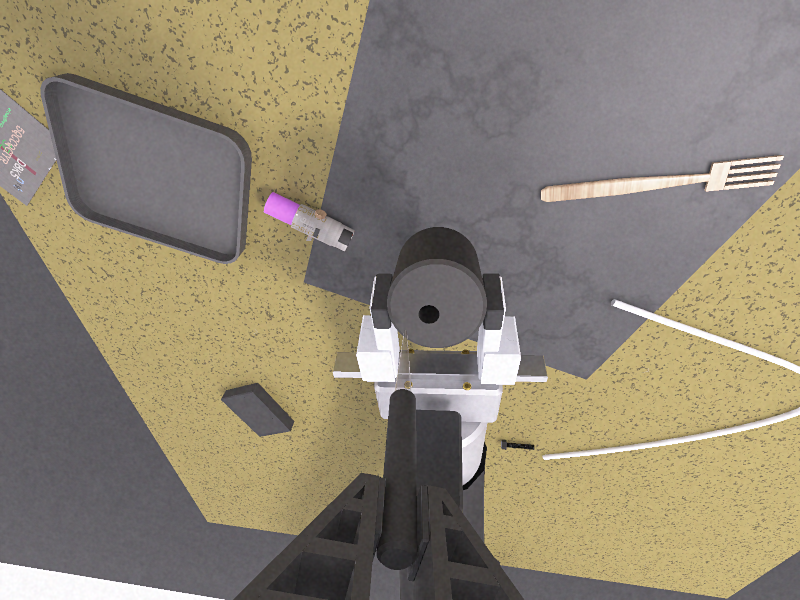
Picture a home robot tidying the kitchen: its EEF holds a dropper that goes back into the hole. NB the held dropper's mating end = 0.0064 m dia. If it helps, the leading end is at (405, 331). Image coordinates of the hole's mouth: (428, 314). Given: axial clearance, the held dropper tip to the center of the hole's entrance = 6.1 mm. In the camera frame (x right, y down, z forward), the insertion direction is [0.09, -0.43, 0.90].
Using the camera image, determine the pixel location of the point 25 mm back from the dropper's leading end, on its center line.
(404, 360)
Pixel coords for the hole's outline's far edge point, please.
(427, 323)
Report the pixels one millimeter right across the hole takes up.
2.2
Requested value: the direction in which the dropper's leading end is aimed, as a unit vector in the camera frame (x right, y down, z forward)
[0.03, -0.40, 0.92]
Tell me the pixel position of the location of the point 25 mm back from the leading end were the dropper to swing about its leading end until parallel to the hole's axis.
(400, 362)
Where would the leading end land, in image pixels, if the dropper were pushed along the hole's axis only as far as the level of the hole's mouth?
(406, 324)
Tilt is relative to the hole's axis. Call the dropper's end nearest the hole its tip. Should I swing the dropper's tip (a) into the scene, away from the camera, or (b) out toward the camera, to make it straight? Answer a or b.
b
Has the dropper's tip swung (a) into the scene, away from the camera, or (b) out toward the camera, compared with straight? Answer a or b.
a
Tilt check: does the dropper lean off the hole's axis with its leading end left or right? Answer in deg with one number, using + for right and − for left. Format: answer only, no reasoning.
-3
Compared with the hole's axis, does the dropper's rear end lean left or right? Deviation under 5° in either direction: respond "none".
none
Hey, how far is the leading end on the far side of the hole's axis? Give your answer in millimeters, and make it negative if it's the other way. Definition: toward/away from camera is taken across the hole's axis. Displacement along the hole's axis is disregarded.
6.7
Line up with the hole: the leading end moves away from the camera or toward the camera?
Toward
